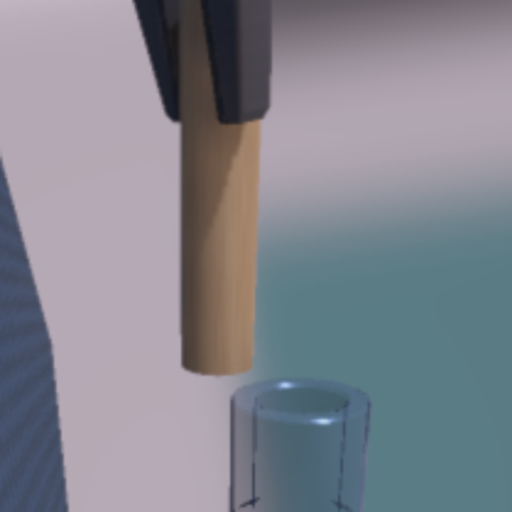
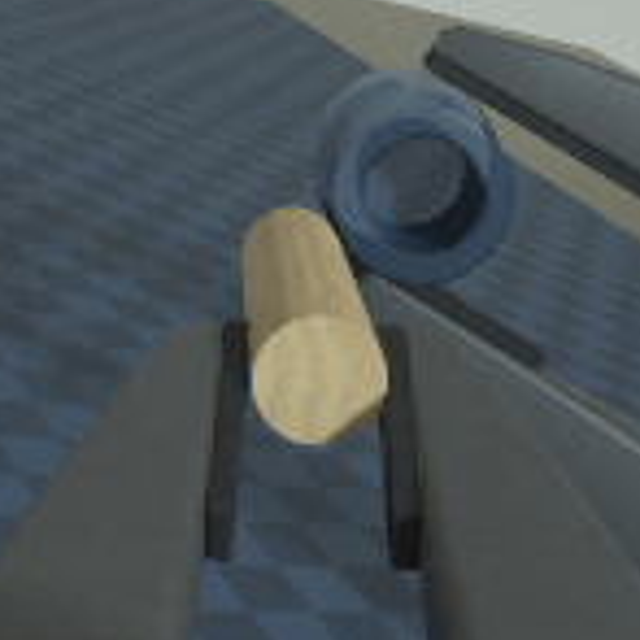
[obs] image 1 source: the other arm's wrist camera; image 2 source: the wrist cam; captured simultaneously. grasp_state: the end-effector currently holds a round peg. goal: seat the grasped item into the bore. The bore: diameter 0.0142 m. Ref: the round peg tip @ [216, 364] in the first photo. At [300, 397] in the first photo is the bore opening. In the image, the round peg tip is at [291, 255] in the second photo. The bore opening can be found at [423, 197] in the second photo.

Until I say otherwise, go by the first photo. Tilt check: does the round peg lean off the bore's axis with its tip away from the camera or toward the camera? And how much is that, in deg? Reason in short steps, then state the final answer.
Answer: If it were straight, the round peg would be seen about 74° from end-on
It's seen about 72° from end-on
Its tail end leans 74 - 72 = 2° toward the camera, so its tip points away from the camera
Answer: Away, 2 degrees

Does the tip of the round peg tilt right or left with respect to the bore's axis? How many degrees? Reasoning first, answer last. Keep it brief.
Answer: Tip at [216, 364]
30 mm back along its center line: [219, 170]
If it were straight, that would be at [217, 170]
The difference has a component of 3.0 px right
At about 6.69 px/mm, that's 3.0 / 6.69 = 0.4 mm
Its tail end leans asin(0.4 / 30) = 1° that way, so its tip points left
Answer: Left, 1 degree

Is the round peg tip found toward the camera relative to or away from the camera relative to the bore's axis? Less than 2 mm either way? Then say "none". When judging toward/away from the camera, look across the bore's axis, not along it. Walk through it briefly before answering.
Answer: Tip at [216, 364], bore at [300, 397]
Gap along the axis ≈ 2.1 mm
Pushed straight in, it lands at [216, 376]
Its miss has a component of 19.5 px away from the camera
Scale that way ≈ 1.88 px/mm
Offset = 19.5 / 1.88 = 10.4 mm
Answer: Away

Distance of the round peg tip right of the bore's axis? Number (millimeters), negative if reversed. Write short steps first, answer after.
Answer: Tip at [216, 364], bore at [300, 397]
Gap along the axis ≈ 2.1 mm
Pushed straight in, it lands at [216, 376]
Its miss has a component of 84.4 px left
Scale that way ≈ 6.27 px/mm
Offset = 84.4 / 6.27 = 13.5 mm
Answer: -13.5
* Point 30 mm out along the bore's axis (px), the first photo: [309, 192]
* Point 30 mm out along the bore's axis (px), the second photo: [451, 248]
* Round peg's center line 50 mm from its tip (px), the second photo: [317, 372]
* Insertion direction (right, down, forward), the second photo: [0.09, -0.22, 0.97]
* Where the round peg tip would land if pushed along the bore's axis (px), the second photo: [290, 252]

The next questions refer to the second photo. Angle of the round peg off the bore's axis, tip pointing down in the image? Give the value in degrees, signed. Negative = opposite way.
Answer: 0

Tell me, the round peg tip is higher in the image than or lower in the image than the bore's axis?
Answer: Lower

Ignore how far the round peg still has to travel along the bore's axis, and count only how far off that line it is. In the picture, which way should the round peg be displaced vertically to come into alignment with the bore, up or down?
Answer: Up
